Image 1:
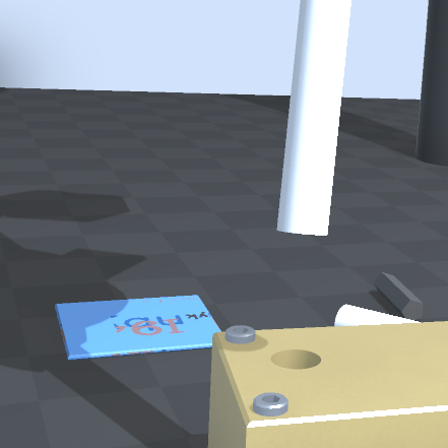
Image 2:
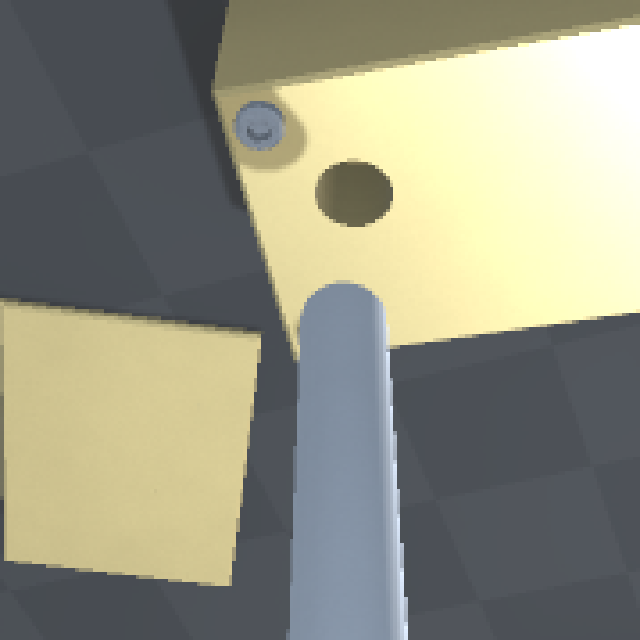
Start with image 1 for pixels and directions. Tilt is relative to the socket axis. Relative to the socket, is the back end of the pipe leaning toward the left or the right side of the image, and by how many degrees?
Toward the right side, 2 degrees

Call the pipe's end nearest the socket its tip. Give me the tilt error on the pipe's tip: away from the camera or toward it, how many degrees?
Toward the camera, 12°

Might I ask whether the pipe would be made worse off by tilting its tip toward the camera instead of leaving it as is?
Yes
